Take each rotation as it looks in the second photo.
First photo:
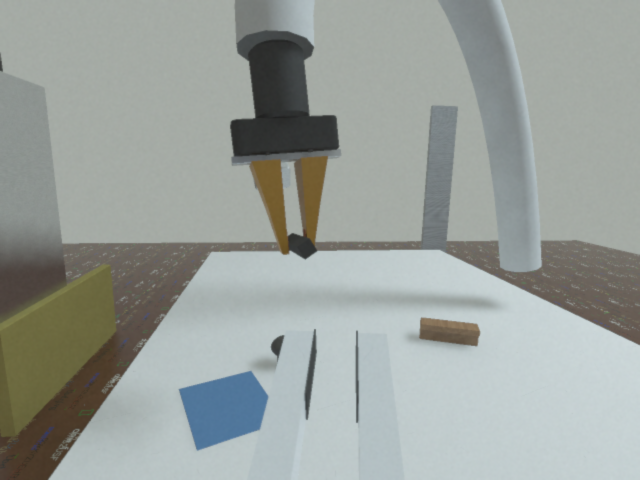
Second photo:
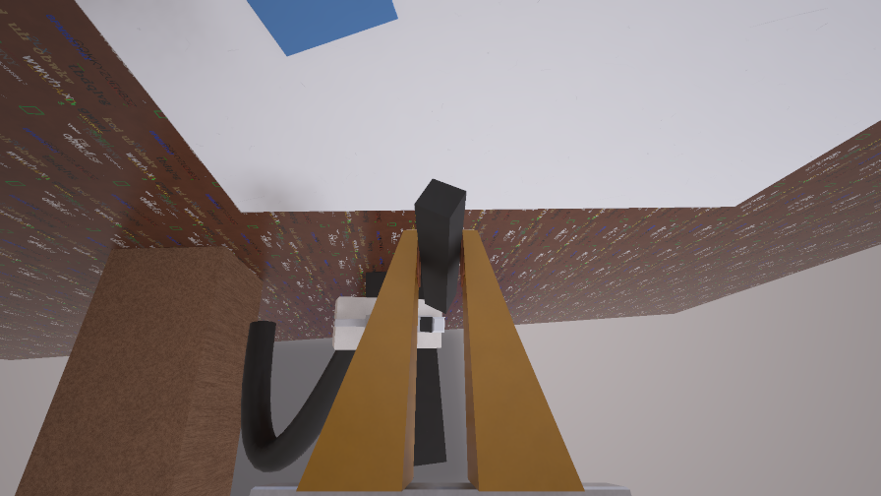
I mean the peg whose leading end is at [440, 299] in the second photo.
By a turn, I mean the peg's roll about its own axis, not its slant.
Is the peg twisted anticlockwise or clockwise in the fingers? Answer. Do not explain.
Clockwise
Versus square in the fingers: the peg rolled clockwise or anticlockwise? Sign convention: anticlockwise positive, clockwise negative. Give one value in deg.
-27
